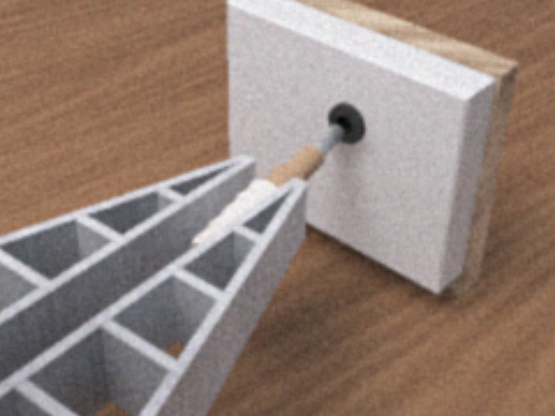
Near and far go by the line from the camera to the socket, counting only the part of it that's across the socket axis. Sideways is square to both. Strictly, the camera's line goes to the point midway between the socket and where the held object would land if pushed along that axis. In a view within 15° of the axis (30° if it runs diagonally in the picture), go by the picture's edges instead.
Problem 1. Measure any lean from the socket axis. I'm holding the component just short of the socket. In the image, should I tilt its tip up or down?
Down
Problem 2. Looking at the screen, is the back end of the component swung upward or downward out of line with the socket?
downward
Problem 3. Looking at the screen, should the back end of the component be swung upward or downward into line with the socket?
upward
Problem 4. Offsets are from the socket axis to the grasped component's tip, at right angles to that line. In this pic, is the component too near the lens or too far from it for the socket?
Too far
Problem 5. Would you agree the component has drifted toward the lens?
No
